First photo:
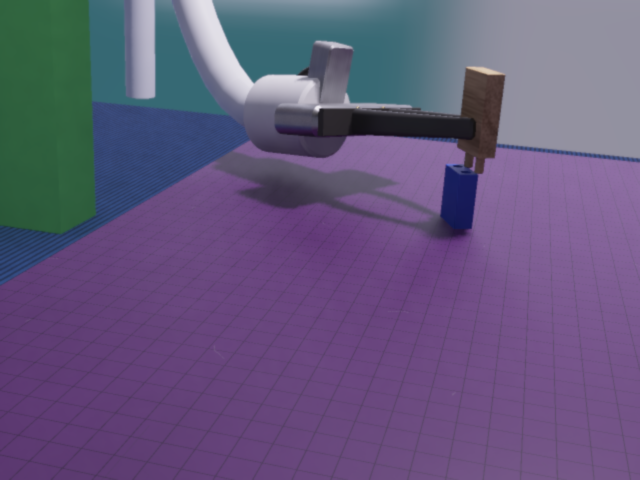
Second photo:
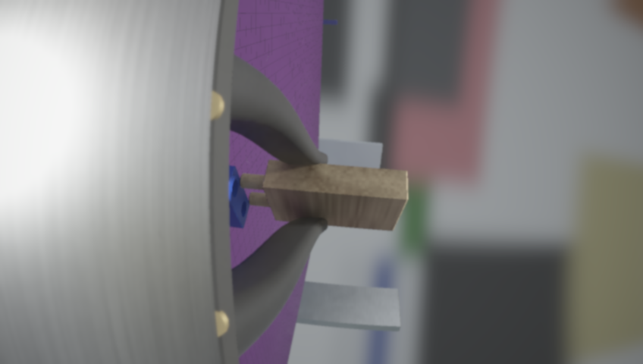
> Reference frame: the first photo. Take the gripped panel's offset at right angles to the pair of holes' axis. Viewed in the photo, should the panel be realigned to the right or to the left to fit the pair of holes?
Left

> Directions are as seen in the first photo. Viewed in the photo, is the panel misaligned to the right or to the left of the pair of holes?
Right
